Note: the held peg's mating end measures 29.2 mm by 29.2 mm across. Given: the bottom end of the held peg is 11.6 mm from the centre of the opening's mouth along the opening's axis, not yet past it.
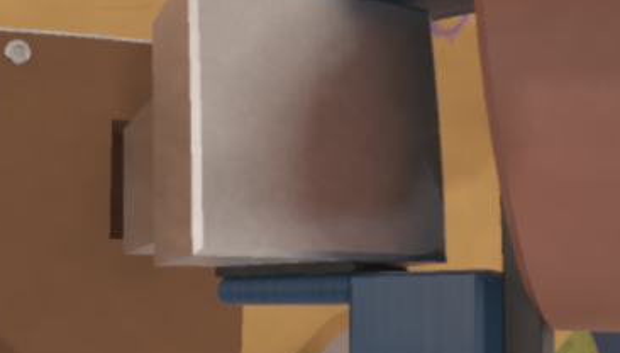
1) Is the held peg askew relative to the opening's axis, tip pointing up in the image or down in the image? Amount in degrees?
6 degrees down
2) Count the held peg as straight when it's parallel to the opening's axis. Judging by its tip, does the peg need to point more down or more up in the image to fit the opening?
up
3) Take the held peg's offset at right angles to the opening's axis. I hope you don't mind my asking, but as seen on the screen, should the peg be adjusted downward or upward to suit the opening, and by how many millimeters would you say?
Upward, 3.8 mm
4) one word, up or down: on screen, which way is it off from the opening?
down
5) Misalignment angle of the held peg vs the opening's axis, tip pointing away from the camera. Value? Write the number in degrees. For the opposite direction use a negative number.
3
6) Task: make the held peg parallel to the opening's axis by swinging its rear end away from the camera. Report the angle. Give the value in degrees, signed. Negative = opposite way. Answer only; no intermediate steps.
3
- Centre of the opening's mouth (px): (167, 181)
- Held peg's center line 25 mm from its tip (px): (218, 175)
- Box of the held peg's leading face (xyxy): [127, 134, 238, 252]
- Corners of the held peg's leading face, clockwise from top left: (127, 134), (236, 141), (238, 252), (127, 250)
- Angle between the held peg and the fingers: 33 degrees
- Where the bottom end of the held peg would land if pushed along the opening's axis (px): (167, 197)
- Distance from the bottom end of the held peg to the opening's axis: 4.0 mm
